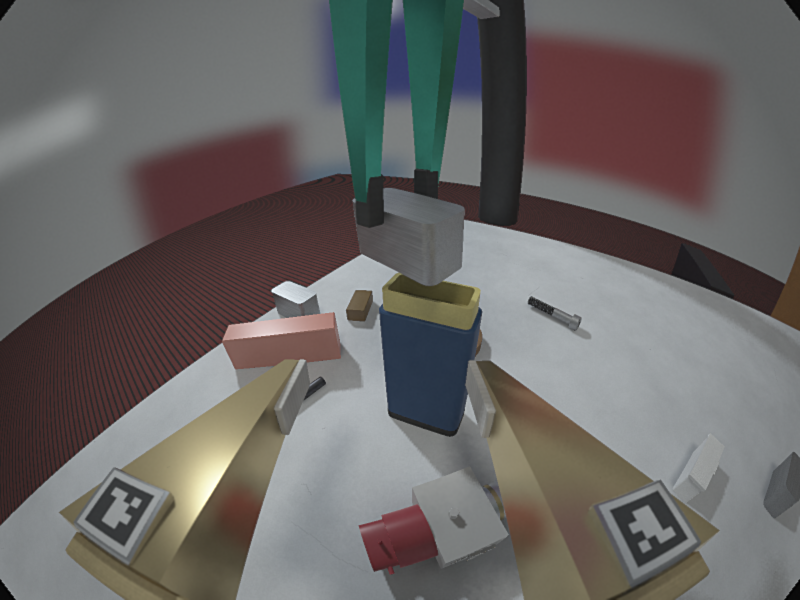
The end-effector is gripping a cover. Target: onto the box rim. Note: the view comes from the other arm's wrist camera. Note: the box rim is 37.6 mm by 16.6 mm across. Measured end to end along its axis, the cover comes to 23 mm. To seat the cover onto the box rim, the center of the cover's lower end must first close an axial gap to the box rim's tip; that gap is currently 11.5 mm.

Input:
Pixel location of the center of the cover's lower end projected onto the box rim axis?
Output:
(432,262)

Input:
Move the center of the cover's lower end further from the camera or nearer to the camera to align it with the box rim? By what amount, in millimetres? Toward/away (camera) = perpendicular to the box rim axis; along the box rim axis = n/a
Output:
nearer, 4.3 mm

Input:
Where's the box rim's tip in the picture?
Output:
(431,288)

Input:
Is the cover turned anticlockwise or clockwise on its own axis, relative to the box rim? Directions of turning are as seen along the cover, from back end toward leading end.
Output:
clockwise

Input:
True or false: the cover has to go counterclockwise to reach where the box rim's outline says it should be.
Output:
True.

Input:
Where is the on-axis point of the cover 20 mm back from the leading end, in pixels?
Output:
(405,209)

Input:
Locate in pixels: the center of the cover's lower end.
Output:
(408,257)

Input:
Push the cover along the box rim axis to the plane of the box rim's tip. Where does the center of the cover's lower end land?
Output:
(408,283)

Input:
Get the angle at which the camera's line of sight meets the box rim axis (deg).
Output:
59°

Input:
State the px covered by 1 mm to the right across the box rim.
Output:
2.5

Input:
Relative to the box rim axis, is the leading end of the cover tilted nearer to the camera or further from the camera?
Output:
further

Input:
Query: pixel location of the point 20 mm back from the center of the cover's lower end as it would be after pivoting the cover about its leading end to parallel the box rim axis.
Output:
(407,208)

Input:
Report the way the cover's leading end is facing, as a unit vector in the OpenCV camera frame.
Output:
[0.07, 0.79, 0.61]

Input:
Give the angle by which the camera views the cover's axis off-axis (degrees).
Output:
60°

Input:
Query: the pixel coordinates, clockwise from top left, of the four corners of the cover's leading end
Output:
(356,251), (391,234), (466,265), (431,289)

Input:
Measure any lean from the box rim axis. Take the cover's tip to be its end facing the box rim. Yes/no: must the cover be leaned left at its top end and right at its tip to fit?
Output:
no

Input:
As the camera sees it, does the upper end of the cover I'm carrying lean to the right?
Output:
No
